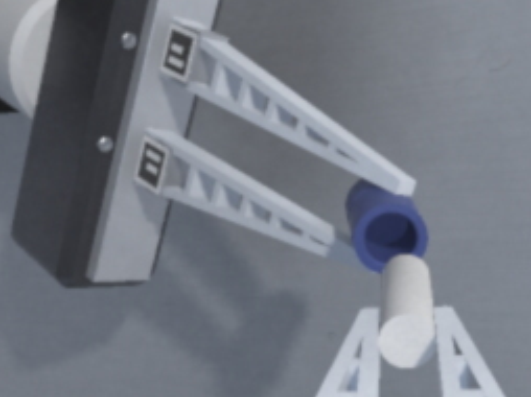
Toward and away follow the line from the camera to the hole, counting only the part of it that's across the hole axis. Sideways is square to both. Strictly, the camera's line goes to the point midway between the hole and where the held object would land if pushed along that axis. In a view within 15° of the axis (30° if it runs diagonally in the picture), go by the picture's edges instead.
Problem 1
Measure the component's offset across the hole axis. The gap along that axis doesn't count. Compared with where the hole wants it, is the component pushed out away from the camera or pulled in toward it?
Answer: Pushed out
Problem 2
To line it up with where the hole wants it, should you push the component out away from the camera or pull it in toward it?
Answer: Pull in
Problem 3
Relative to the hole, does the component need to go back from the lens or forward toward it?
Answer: Forward toward the lens, 5.7 mm.
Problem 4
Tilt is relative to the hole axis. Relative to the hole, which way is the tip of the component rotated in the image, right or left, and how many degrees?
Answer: Right, 6 degrees
